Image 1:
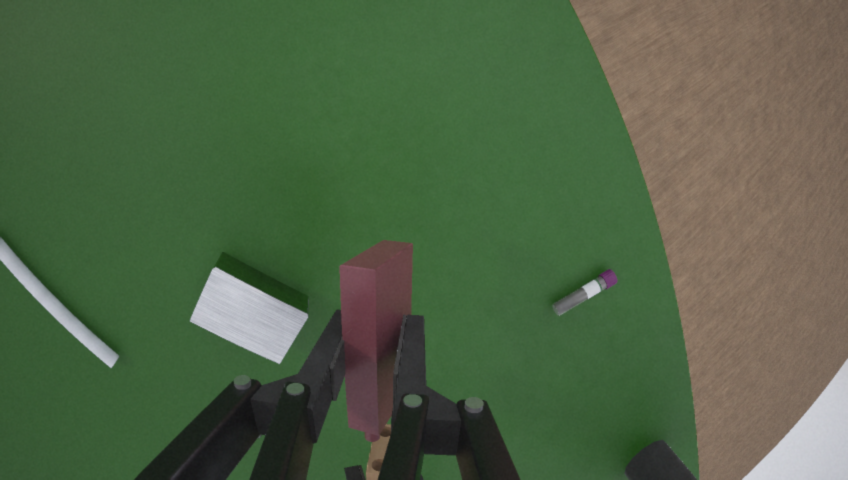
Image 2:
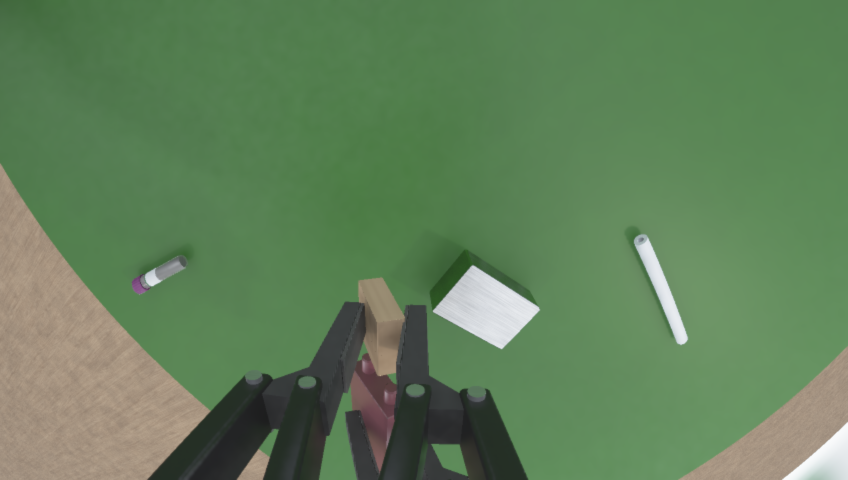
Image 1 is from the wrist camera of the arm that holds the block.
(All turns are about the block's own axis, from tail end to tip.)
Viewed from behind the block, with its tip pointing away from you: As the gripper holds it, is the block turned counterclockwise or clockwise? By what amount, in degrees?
Clockwise, 15 degrees
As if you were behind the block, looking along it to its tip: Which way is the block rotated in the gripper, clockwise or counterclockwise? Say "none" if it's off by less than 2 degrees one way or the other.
Clockwise
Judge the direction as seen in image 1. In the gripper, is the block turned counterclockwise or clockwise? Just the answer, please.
Clockwise
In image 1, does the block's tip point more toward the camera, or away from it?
Away
